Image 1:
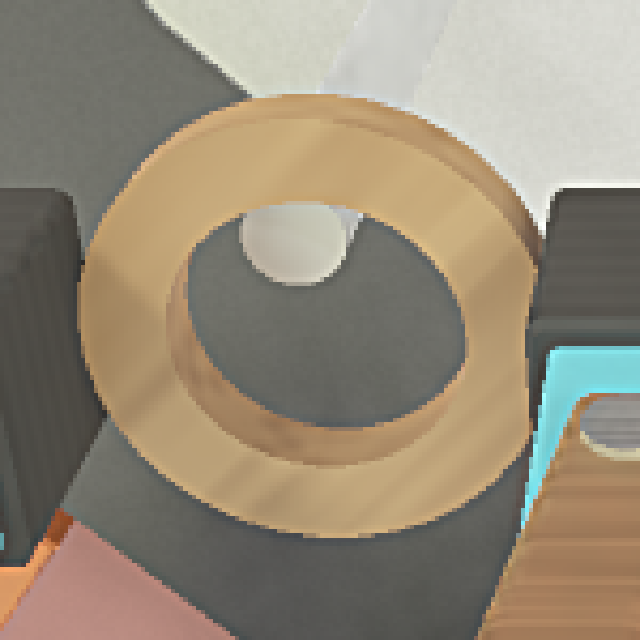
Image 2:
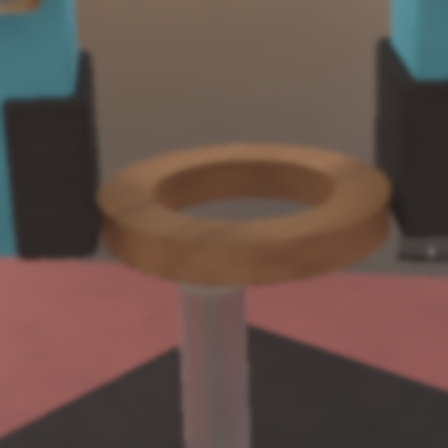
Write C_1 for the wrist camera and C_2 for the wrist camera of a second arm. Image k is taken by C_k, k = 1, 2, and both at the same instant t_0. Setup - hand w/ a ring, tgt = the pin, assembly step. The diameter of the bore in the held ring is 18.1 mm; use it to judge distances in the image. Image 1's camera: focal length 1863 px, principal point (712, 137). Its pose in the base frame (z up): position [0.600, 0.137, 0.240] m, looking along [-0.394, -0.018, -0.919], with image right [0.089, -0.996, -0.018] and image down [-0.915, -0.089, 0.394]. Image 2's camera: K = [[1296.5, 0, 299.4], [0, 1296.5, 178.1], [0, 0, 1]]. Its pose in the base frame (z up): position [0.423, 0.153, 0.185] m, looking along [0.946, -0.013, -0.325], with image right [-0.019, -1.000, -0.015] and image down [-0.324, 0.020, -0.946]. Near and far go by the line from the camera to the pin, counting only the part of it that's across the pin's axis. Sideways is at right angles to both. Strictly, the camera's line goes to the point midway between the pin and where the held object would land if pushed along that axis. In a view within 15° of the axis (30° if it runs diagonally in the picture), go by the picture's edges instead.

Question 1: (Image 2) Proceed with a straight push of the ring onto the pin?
Yes. It's lined up and straight, so push it straight on.
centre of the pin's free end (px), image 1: (293, 238)
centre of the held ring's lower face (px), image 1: (331, 304)
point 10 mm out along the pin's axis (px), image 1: (256, 312)
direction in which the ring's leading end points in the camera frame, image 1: [0.02, -0.39, 0.92]
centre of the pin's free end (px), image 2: (211, 282)
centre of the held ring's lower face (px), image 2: (246, 229)
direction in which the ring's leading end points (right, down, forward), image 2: [0.02, 0.95, 0.33]
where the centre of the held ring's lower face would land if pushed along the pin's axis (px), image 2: (247, 286)
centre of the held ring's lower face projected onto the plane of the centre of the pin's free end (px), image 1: (351, 259)
